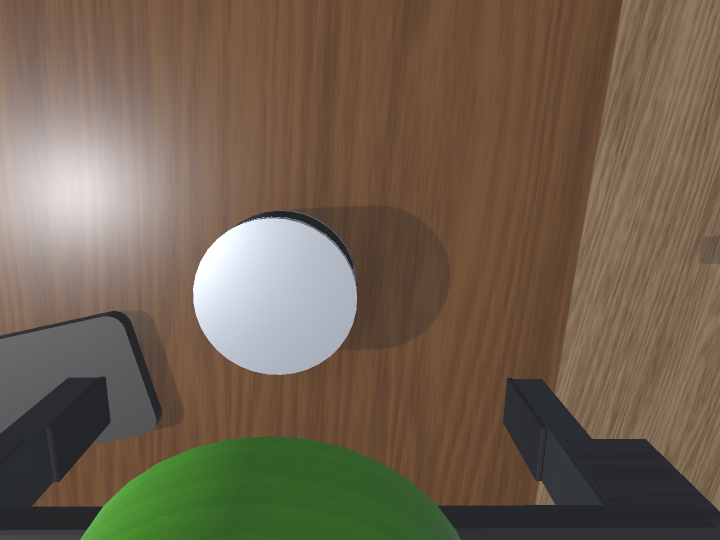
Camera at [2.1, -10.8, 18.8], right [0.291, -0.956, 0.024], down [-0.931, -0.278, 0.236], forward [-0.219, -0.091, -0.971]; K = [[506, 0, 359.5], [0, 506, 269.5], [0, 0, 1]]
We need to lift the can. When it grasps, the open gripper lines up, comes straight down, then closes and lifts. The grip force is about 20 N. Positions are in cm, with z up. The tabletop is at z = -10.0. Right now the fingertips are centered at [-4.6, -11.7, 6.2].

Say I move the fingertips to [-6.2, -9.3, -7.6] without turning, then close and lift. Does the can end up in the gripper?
Yes

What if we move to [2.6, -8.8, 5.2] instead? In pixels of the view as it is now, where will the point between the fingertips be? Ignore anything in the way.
[281, 104]

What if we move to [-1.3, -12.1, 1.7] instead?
[357, 256]
